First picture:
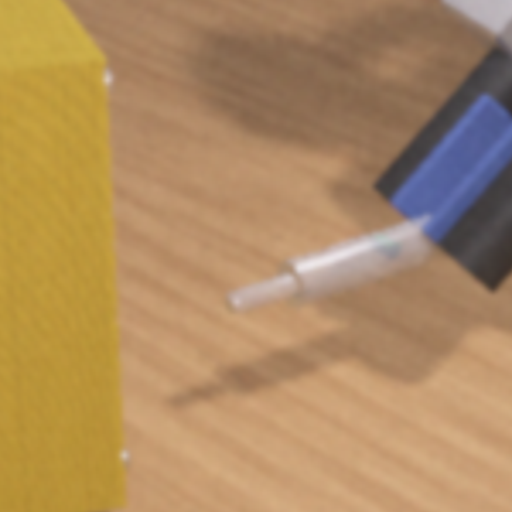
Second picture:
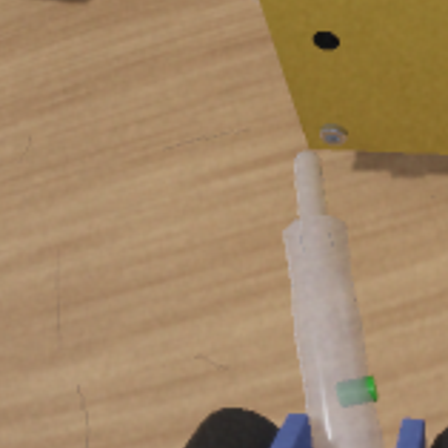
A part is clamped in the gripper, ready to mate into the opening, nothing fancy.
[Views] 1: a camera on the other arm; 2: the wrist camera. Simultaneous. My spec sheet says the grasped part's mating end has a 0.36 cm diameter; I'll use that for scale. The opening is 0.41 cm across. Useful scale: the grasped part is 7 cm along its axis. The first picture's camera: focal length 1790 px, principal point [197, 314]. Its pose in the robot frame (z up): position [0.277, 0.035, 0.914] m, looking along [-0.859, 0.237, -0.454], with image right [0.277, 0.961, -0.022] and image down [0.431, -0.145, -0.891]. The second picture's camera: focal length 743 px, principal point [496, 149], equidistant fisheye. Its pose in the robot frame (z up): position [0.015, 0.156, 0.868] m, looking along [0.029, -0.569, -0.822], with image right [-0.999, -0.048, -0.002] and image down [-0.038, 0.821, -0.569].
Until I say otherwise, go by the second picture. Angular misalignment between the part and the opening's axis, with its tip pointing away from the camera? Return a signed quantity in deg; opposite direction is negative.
6
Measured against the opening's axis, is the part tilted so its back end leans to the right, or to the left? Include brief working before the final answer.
Tip at [306, 156]
30 mm back along its center line: [335, 377]
If it were straight, that would be at [262, 381]
The difference has a component of 70.5 px to the right
At about 9.03 px/mm, that's 70.5 / 9.03 = 7.8 mm
Its back end leans asin(7.8 / 30) = 15° that way, so its tip points to the left
Final answer: right
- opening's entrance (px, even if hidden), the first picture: [106, 322]
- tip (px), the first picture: [228, 305]
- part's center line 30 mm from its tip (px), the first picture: [384, 254]
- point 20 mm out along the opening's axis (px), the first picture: [233, 303]
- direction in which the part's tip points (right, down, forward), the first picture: [-0.84, 0.27, -0.46]
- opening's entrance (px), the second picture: [326, 40]
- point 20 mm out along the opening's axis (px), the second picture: [297, 156]
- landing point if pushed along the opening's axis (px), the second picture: [333, 44]
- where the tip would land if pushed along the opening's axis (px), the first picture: [105, 323]
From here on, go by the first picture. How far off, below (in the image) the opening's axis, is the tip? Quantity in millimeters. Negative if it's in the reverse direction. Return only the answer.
0.2
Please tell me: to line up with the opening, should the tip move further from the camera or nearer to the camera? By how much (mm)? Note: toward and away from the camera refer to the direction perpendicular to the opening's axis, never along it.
nearer, 1.2 mm
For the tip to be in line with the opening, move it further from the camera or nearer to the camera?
nearer
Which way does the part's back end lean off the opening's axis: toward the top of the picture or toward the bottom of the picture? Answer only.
up
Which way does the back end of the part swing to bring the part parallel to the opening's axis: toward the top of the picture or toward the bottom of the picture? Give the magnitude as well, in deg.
down, 8°
